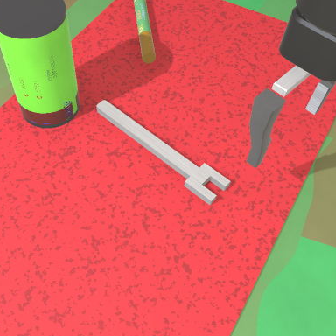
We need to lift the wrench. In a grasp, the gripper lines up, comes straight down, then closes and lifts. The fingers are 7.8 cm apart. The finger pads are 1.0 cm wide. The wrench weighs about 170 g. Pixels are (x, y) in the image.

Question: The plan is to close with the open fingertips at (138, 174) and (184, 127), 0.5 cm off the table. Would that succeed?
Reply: Yes.
